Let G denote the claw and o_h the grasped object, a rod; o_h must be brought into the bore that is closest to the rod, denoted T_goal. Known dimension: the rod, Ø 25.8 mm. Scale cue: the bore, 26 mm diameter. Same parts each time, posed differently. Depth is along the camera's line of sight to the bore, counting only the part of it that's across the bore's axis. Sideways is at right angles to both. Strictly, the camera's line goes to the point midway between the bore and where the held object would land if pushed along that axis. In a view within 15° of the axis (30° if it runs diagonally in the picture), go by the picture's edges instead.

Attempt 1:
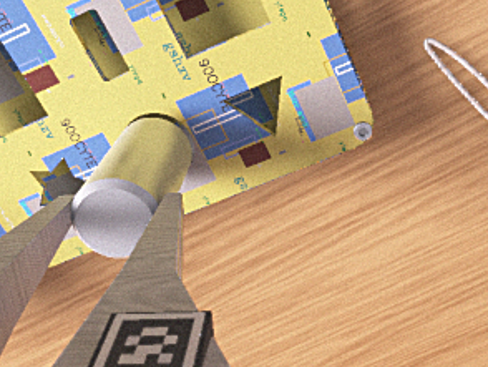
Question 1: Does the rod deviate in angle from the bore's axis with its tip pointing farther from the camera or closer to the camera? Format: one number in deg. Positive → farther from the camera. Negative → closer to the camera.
0
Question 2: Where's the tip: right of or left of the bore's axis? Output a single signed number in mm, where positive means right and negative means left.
0.0

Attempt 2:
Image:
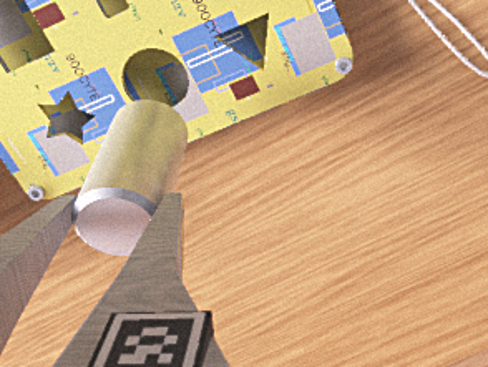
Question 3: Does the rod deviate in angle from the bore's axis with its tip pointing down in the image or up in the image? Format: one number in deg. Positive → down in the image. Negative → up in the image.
-12
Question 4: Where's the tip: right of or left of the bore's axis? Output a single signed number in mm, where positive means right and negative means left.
4.8

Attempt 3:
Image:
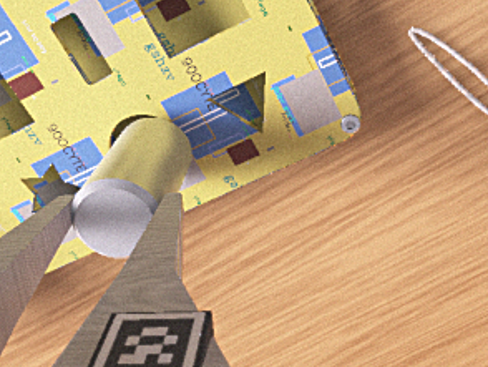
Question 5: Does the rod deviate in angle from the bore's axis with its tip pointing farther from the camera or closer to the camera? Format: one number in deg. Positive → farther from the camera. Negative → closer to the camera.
0
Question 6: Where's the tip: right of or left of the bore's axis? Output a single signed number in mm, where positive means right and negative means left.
3.4

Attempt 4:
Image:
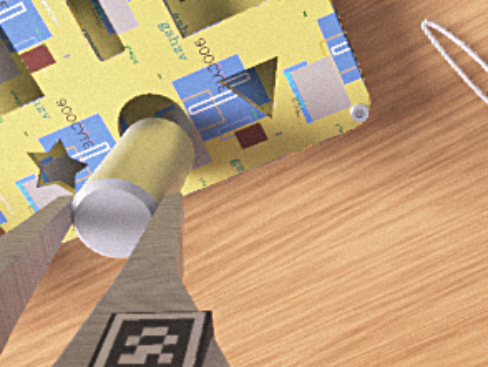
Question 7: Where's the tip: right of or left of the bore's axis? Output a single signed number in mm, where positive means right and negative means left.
5.5

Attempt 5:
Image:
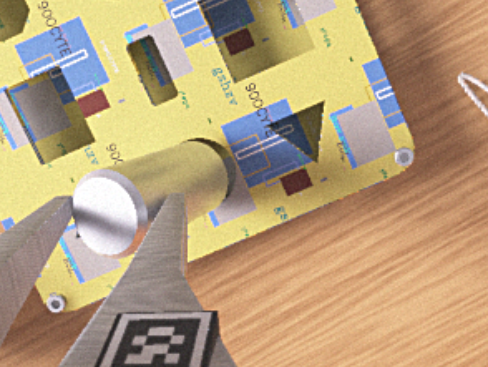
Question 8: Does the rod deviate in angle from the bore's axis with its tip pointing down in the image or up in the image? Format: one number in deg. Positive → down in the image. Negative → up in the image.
-1
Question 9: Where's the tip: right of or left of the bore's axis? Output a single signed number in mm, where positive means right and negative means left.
0.0
